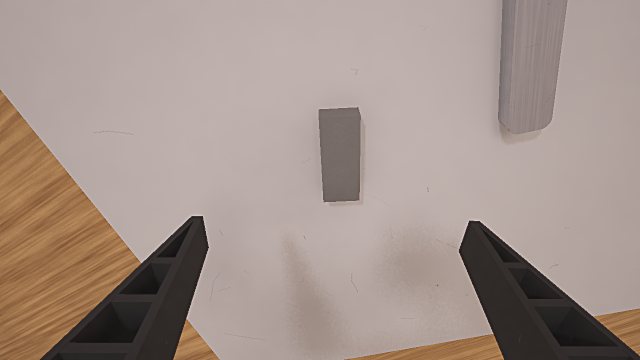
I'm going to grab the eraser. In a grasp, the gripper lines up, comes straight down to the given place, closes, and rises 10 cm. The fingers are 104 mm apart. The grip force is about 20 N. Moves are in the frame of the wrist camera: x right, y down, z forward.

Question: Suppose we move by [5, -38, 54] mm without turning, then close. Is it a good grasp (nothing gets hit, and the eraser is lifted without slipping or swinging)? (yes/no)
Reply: yes

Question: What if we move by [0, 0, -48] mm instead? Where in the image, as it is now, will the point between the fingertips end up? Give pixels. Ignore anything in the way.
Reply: [344, 261]

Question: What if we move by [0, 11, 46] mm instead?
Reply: [332, 241]

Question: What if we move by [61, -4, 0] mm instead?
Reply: [488, 225]

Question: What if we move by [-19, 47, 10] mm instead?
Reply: [291, 339]

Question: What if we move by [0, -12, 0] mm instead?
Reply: [336, 204]

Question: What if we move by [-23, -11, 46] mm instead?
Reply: [289, 199]

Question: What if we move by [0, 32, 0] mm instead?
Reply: [336, 313]
